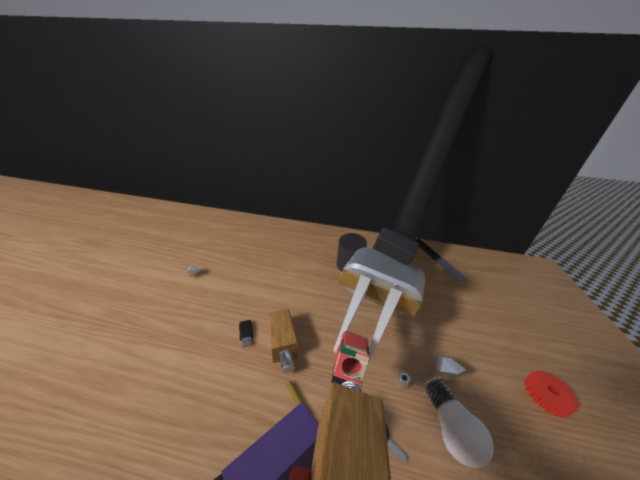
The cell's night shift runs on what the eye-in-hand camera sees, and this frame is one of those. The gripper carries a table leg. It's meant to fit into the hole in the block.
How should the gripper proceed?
It's lined up and straight, so slide it straight in.
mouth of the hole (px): (351, 367)
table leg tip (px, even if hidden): (350, 390)
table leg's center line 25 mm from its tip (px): (349, 418)
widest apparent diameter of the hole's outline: 21 px
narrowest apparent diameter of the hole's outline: 19 px
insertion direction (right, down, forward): [0.15, -0.06, 0.99]
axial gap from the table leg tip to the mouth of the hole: 29.3 mm
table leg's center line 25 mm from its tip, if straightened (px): (349, 418)
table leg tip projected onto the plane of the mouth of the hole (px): (351, 366)
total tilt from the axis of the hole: 0°
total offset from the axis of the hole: 0.1 mm
